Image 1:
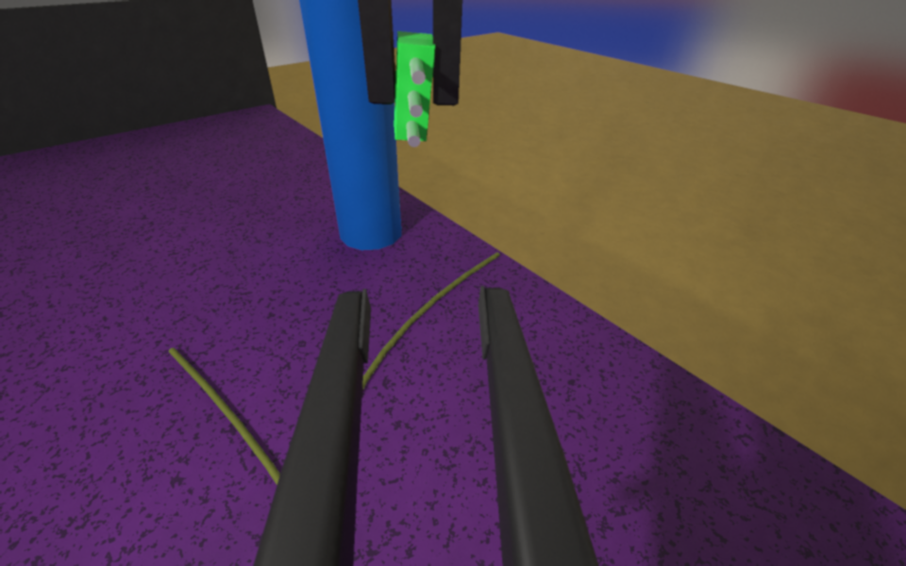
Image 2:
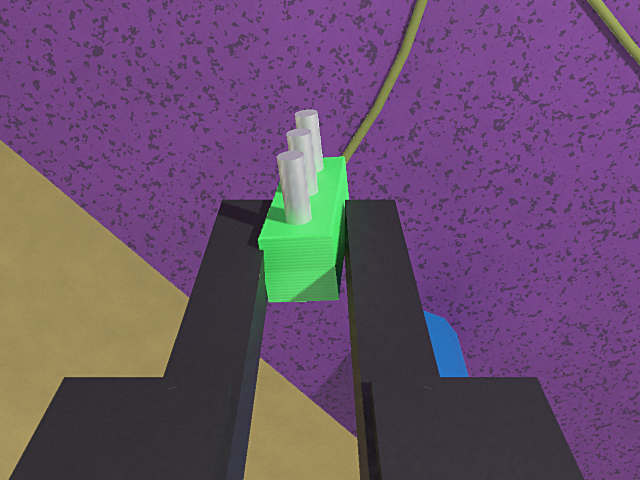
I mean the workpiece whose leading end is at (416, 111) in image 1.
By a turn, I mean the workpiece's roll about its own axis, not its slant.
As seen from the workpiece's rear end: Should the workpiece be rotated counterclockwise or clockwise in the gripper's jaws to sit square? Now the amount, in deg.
clockwise, 5°
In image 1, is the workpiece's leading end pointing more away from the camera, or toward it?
toward
